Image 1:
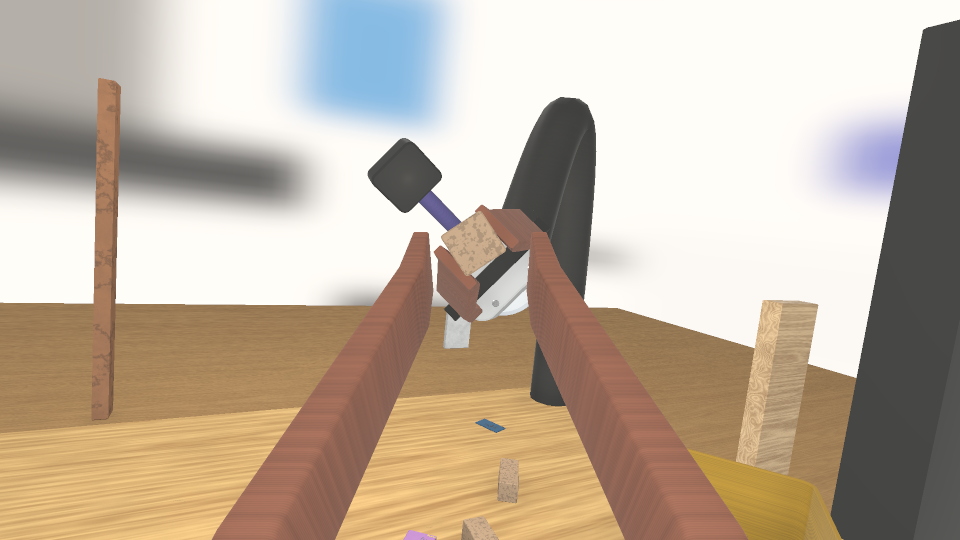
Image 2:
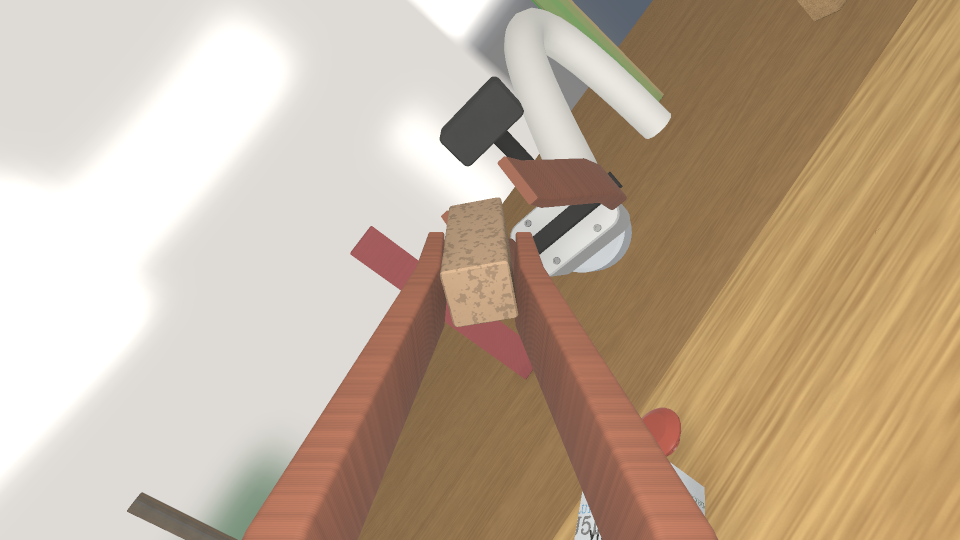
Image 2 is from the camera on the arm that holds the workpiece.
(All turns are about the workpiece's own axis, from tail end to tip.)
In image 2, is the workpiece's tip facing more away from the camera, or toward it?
away
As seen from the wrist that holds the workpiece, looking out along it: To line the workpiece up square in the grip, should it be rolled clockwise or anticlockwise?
clockwise
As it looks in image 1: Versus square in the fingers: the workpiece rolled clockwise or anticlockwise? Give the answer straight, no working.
clockwise
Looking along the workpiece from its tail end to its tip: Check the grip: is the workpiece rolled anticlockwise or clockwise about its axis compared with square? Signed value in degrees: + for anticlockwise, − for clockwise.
11
